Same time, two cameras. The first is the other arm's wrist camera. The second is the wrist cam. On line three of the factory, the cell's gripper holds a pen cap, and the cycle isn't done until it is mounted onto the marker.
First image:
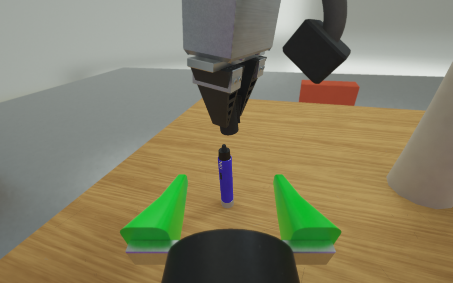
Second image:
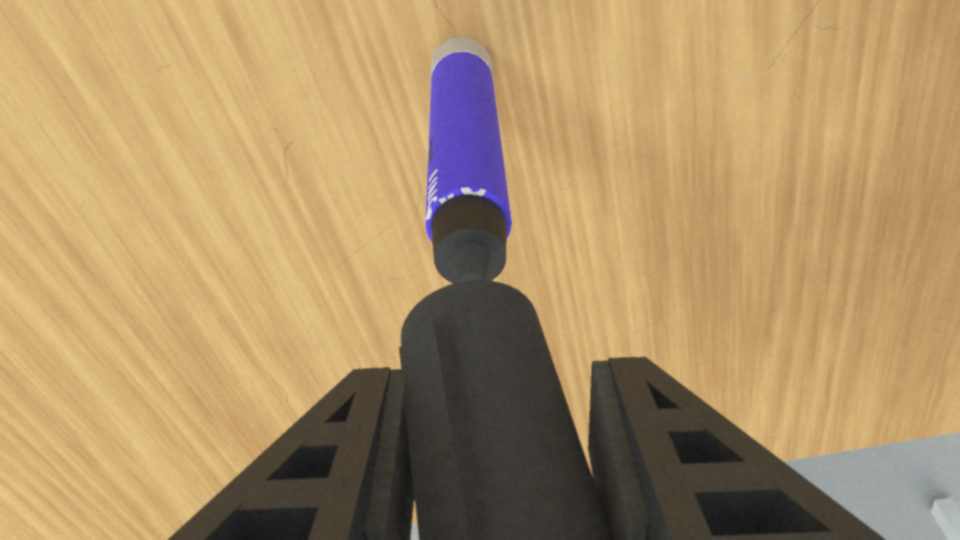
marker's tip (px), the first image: (223, 145)
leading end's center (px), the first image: (229, 130)
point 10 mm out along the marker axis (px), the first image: (223, 137)
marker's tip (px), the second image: (471, 282)
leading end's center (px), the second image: (469, 331)
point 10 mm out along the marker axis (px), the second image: (473, 322)
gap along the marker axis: 21 mm
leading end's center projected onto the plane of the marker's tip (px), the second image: (466, 244)
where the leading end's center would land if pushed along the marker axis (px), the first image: (230, 146)
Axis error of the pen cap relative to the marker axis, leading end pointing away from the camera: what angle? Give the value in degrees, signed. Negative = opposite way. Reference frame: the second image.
-1
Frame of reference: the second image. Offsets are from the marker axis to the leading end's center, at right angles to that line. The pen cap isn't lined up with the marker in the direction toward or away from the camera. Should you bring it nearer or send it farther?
Farther
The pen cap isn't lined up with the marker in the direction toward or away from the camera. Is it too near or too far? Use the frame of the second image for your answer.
Too near
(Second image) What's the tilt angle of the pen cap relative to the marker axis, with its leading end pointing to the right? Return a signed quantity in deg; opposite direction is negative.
-7
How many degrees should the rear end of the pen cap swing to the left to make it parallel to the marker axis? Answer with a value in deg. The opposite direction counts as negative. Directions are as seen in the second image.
7
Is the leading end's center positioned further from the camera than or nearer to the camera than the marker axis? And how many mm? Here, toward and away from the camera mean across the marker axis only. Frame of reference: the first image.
4 mm nearer
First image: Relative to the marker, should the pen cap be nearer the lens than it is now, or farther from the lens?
Farther
